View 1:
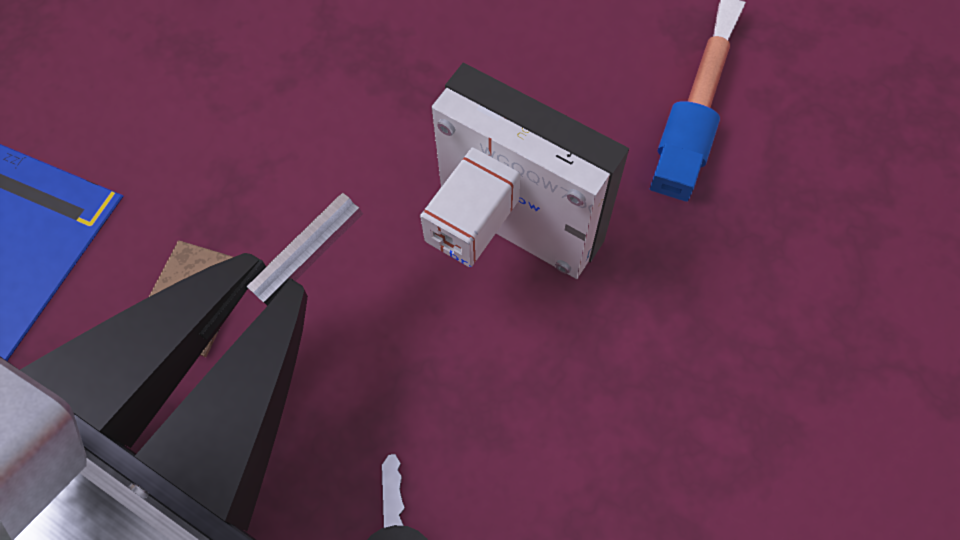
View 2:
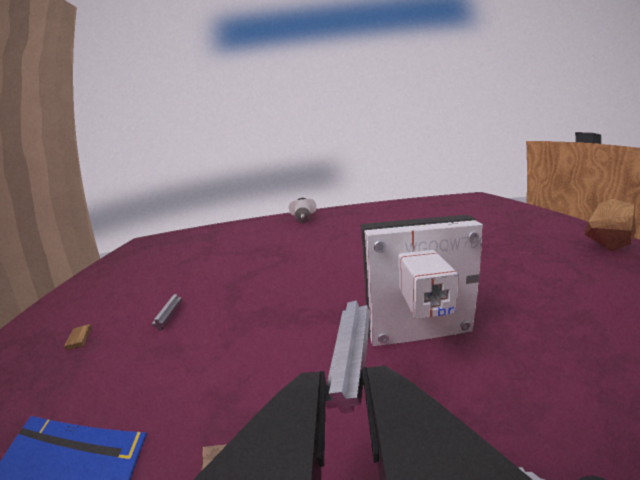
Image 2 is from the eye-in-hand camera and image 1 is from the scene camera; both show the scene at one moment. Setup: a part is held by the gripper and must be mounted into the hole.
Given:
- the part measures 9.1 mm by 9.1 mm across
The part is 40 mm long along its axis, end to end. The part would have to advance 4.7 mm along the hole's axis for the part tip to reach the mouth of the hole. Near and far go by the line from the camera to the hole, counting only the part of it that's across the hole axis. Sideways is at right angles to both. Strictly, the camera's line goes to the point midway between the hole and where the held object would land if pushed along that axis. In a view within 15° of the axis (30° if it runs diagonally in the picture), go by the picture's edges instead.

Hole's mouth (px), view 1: [446, 242]
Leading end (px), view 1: [352, 203]
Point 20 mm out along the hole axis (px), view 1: [408, 294]
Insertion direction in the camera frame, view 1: [0.54, -0.77, 0.34]
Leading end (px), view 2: [356, 311]
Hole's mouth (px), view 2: [436, 297]
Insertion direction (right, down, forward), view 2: [0.03, -0.32, 0.95]
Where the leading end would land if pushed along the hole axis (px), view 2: [355, 305]
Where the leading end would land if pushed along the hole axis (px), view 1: [361, 192]
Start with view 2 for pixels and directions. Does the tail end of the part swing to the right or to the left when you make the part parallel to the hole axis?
Right
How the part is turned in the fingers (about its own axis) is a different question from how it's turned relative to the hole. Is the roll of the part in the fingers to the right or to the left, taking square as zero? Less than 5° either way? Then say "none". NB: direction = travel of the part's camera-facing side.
Left
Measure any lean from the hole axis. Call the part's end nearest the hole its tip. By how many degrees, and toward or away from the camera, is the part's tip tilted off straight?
2 degrees, toward the camera.
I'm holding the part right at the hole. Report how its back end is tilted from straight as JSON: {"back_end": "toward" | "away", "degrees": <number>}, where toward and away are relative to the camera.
{"back_end": "away", "degrees": 2}
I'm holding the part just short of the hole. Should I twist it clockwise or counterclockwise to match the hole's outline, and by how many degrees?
Clockwise, 16 degrees.
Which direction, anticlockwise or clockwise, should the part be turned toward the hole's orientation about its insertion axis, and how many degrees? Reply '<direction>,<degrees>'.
clockwise,16
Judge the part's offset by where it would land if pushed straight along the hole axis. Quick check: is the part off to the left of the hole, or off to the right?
It's off to the left.
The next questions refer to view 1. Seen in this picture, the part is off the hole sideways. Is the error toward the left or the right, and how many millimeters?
Toward the left, 30 mm
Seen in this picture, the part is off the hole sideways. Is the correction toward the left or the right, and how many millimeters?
Toward the right, 30 mm
